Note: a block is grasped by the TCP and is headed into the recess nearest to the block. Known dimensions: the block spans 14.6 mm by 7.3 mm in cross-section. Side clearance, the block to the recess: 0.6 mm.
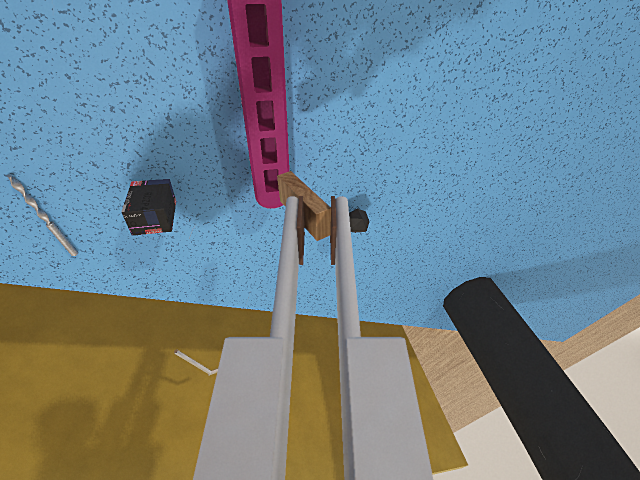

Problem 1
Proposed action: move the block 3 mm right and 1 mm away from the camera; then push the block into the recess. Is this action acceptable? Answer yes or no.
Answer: No. That move goes the wrong way. Swing the block's rear end 19° left, pivoting on its tip. Shift the block 3 mm left and 1 mm away from the camera. Then push it straight in.
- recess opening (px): (269, 151)
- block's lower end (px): (285, 186)
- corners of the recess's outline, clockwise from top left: (259, 138), (275, 137), (277, 162), (262, 164)
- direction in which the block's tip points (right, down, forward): [-0.54, -0.56, 0.63]
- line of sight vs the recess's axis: 29°
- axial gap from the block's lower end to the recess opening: 38 mm
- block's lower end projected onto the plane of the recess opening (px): (274, 148)
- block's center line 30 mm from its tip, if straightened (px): (297, 228)
